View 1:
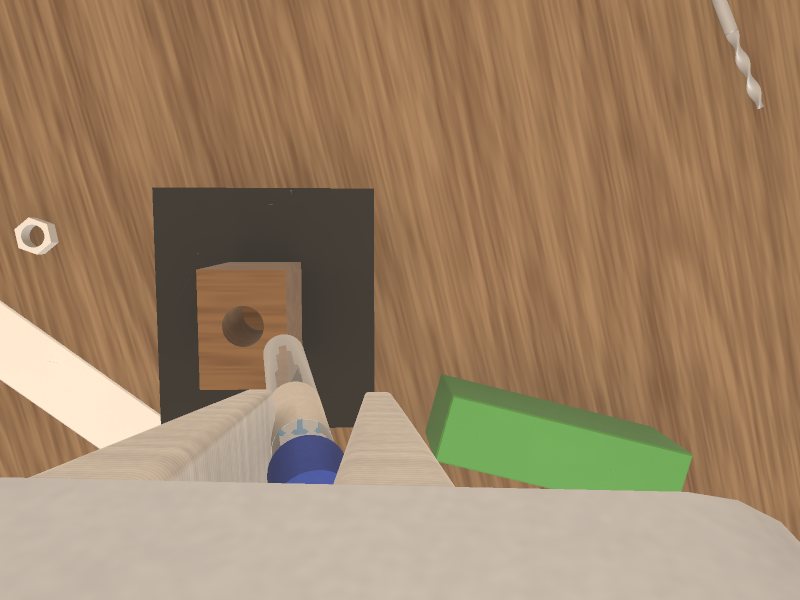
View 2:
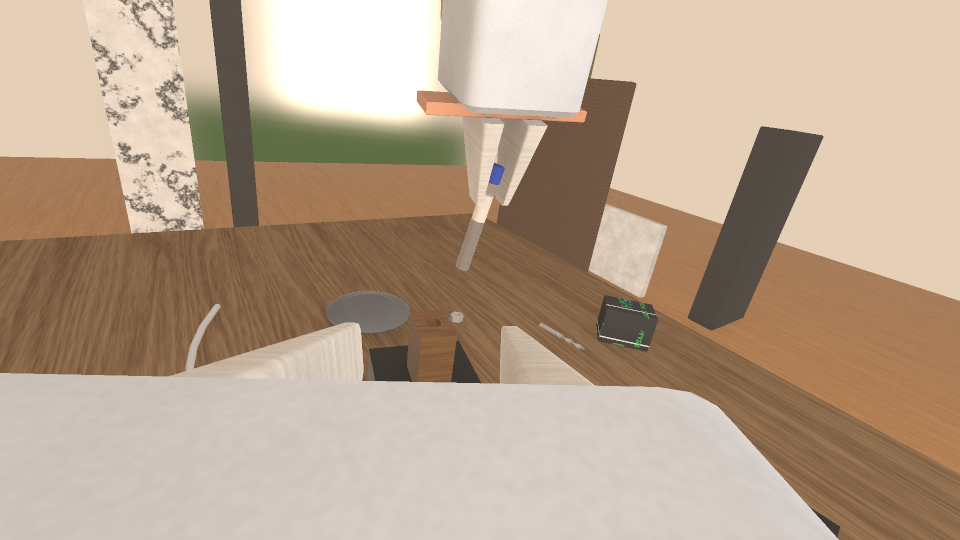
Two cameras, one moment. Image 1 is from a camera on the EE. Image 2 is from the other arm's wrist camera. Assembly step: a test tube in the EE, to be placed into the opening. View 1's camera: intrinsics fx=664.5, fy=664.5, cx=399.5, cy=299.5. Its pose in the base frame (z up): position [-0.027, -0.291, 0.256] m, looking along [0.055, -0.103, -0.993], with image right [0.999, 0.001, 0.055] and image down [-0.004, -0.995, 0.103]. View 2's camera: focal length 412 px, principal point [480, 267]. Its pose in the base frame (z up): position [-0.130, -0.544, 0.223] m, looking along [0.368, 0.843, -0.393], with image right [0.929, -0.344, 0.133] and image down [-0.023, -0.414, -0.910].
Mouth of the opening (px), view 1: [242, 326]
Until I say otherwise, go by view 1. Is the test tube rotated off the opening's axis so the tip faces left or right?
Left
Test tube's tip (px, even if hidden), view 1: [283, 352]
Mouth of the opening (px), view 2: [433, 322]
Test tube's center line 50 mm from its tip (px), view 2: [486, 195]
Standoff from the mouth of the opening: 39.7 mm
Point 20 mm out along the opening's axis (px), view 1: [227, 338]
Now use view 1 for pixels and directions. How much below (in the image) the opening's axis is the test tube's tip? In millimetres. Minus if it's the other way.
0.0
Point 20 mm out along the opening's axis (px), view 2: [435, 296]
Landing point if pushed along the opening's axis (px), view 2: [455, 320]
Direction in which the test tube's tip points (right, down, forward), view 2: [-0.31, 0.86, 0.39]
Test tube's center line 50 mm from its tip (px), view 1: [302, 446]
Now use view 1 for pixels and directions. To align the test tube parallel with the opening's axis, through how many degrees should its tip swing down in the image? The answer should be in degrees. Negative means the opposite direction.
+5
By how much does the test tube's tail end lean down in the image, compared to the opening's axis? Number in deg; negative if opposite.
+5
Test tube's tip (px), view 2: [461, 267]
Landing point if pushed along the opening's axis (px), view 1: [301, 325]
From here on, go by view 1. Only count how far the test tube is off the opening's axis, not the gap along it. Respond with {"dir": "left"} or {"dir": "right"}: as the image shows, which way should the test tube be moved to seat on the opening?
{"dir": "left"}
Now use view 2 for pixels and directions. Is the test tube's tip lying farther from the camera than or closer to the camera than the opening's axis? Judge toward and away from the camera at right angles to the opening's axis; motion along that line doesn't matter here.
Farther
